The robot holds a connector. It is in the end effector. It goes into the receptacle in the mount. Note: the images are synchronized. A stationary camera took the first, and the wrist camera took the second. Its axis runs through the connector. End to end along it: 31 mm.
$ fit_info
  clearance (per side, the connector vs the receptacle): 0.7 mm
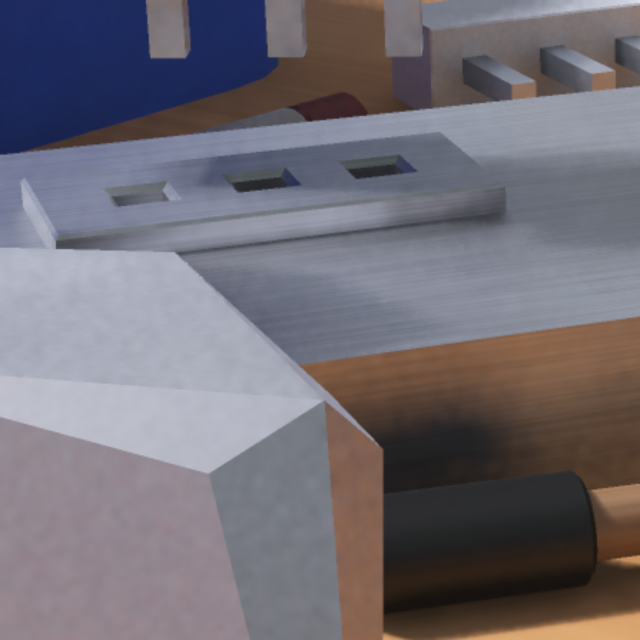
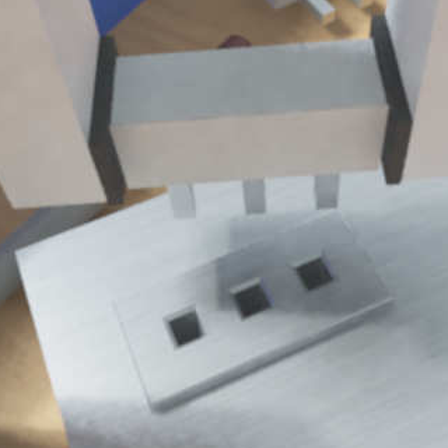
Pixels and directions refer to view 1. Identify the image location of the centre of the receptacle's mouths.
(261, 180)

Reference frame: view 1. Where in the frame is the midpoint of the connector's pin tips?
(287, 52)

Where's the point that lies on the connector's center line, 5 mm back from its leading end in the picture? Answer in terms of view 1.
(285, 5)

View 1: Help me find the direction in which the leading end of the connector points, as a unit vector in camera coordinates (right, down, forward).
[0.00, 0.93, 0.36]

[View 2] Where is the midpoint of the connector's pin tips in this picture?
(255, 205)

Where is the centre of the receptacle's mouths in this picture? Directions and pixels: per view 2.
(251, 298)

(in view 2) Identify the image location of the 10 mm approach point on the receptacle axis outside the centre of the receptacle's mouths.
(249, 269)

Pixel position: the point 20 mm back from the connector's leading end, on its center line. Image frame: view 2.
(249, 130)

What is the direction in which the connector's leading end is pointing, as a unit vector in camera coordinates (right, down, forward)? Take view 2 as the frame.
[0.06, 0.62, 0.78]

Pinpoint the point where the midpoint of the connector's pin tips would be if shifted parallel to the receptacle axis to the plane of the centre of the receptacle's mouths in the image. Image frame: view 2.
(257, 235)

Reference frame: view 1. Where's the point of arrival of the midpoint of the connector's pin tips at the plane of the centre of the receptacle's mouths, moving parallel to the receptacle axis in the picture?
(292, 144)

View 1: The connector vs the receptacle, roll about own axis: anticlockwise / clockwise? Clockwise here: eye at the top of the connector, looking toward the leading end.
Clockwise

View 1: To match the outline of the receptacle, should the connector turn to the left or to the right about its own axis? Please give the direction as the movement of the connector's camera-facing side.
Right

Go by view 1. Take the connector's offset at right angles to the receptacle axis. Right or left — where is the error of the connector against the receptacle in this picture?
Right

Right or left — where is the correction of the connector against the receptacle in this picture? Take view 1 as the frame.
Left

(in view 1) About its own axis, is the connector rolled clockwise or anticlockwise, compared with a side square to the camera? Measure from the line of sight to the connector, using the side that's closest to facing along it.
Clockwise

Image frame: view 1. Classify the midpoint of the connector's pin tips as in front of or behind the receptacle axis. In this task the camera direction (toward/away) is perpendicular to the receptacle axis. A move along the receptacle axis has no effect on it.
Behind

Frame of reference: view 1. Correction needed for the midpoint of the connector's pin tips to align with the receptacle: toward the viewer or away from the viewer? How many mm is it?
Toward, 12.1 mm

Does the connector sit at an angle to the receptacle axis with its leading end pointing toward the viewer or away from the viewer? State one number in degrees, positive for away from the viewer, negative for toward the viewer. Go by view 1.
0
